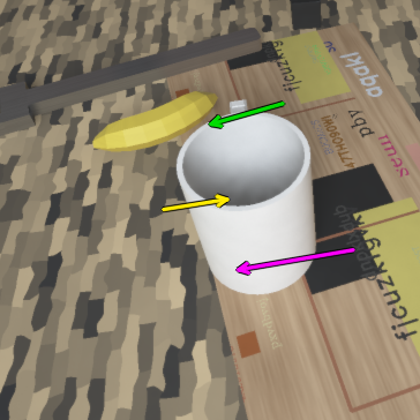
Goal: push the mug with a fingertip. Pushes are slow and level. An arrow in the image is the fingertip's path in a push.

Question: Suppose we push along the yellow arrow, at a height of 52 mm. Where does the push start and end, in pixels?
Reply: From (163, 209) to (226, 199)

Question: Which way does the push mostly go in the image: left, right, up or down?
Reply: right

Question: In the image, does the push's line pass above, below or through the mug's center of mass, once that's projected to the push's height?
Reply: Through it

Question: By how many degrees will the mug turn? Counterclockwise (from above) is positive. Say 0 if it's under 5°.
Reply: 0
